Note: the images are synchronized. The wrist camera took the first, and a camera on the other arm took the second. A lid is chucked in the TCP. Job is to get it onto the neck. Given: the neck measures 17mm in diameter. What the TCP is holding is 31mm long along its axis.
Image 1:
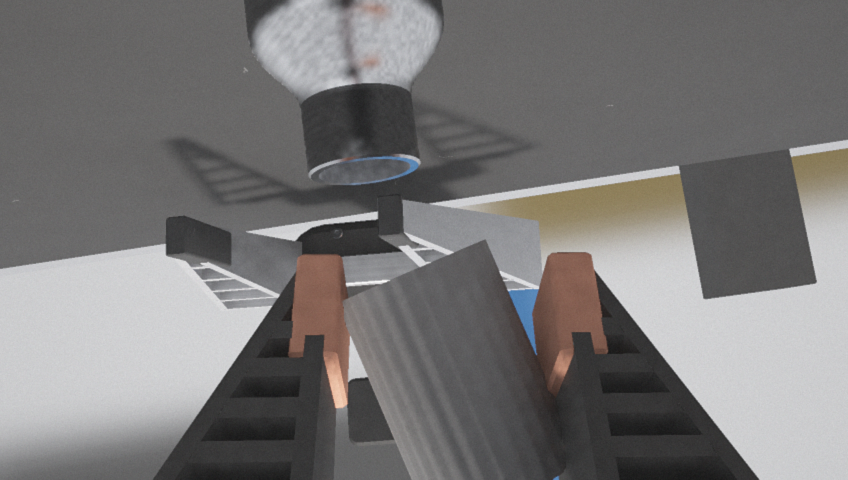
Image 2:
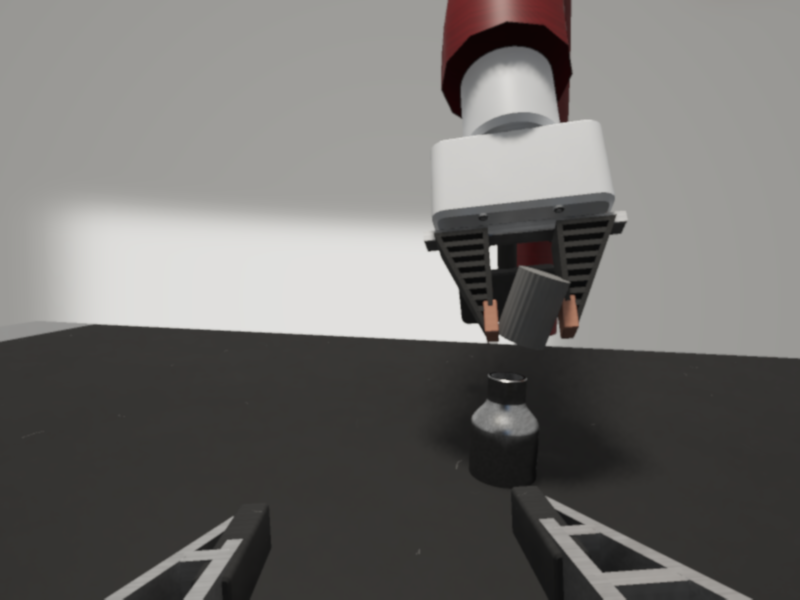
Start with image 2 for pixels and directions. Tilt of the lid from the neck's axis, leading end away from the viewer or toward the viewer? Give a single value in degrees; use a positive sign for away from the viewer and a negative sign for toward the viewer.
4

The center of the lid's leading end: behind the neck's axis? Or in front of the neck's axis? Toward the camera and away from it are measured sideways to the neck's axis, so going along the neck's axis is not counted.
Behind
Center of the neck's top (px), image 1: (365, 171)
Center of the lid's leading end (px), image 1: (411, 271)
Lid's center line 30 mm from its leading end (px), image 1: (496, 469)
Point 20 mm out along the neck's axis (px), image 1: (381, 303)
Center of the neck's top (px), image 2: (507, 376)
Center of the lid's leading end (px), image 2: (519, 339)
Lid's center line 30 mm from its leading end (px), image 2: (543, 277)
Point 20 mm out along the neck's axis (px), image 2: (509, 332)
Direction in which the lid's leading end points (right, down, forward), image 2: [-0.28, 0.93, 0.22]
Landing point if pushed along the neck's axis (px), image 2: (517, 374)
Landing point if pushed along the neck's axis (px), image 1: (396, 159)
